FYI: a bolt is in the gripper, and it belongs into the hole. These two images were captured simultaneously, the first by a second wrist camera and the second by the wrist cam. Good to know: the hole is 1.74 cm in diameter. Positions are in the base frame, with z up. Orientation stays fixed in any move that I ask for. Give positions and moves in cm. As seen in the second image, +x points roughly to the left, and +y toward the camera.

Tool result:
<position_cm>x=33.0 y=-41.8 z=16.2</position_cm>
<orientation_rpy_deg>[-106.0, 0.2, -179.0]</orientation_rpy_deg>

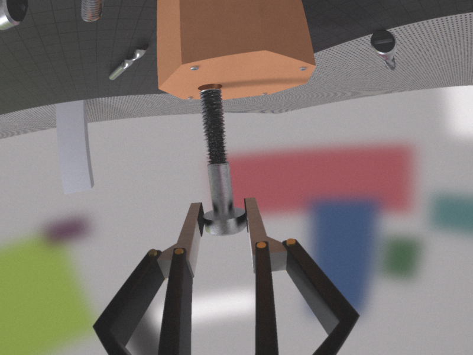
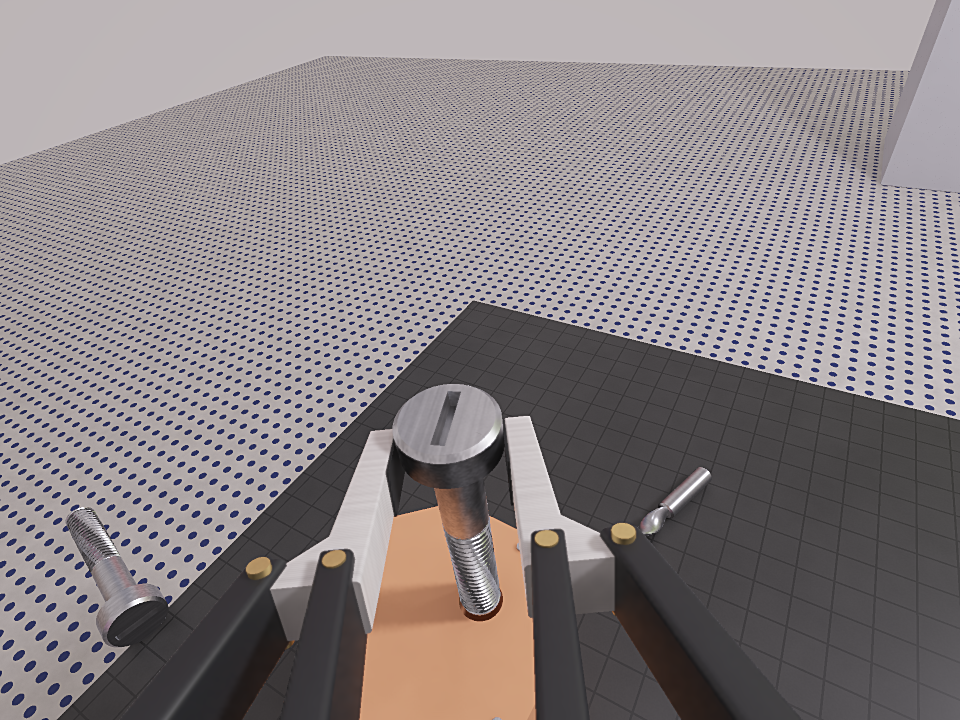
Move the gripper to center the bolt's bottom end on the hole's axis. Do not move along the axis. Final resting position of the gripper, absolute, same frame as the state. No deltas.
x=33.0 y=-41.8 z=16.2
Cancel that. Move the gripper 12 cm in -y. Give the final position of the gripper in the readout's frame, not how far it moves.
x=33.0 y=-53.8 z=16.2
